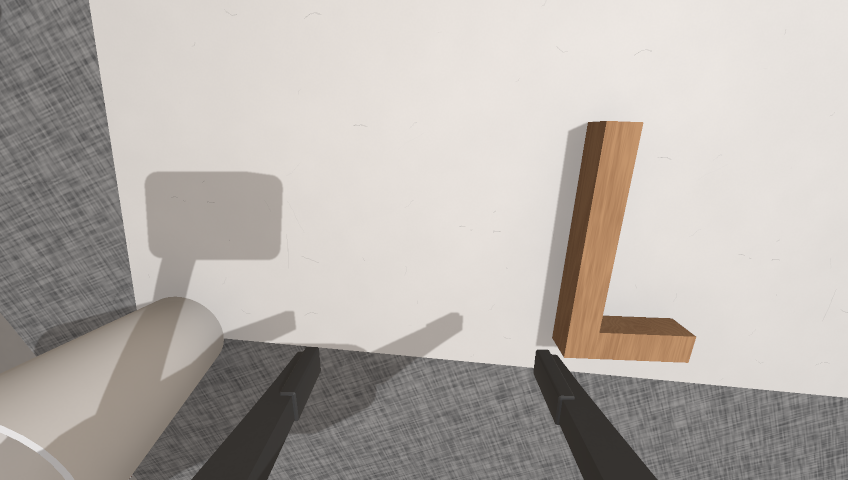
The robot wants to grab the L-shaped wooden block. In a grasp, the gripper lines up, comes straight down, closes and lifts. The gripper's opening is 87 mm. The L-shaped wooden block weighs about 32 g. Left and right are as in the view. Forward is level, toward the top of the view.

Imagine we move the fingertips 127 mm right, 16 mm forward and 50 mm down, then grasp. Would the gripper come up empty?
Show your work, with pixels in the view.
Open fingertips: [586, 275] and [754, 277]
Their height above the table: 10 mm
Way in: a finger hits the L-shaped wooden block at [583, 292].
Answer: Yes

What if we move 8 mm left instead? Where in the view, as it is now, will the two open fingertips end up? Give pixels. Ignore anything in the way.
[299, 358] and [513, 361]

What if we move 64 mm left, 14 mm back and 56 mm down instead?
[240, 319] and [391, 320]

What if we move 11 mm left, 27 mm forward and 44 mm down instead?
[319, 259] and [491, 260]

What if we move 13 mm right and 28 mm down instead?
[363, 323] and [543, 325]

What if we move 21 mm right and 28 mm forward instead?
[368, 297] and [595, 300]

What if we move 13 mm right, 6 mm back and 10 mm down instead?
[356, 357] and [554, 359]

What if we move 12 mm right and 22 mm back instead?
[352, 404] and [557, 406]
